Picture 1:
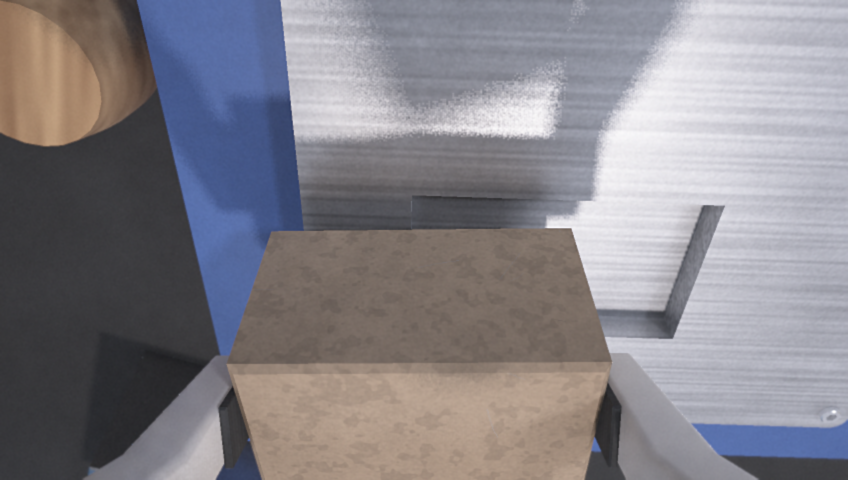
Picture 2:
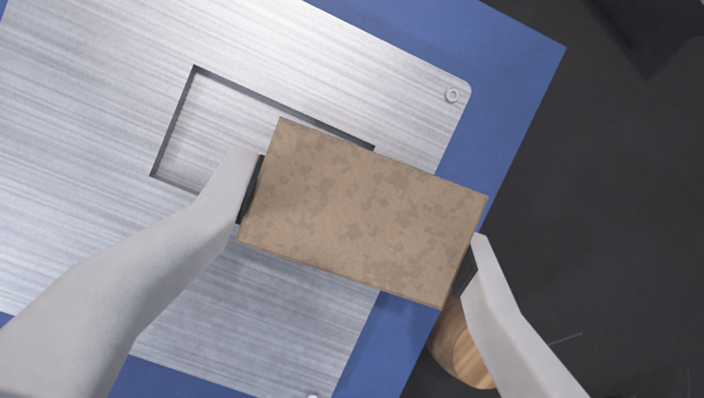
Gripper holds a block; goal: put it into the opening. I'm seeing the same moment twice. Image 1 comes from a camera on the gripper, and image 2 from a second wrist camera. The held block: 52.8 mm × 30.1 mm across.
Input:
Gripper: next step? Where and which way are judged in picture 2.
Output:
Turn the block 3° clockwise, as seen from its back end. Shift the block 23.9 mm to the left and 10.4 mm toward the top of the picture. Then slide it straight in.
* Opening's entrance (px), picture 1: (553, 273)
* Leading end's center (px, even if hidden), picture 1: (422, 290)
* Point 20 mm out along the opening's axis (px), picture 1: (571, 347)
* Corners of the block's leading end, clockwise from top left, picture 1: (279, 232), (564, 229), (548, 341), (300, 342)
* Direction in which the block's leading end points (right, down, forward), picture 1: [0.01, -0.61, 0.79]
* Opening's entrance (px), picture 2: (264, 160)
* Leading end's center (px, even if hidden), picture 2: (347, 197)
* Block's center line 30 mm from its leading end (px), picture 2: (363, 216)
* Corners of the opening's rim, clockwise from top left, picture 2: (193, 63), (375, 145), (329, 249), (148, 176)
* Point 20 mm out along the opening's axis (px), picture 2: (262, 167)
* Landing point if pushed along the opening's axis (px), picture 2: (345, 194)
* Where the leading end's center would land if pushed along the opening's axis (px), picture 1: (422, 270)

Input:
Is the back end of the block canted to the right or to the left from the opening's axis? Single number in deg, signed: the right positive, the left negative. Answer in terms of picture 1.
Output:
0
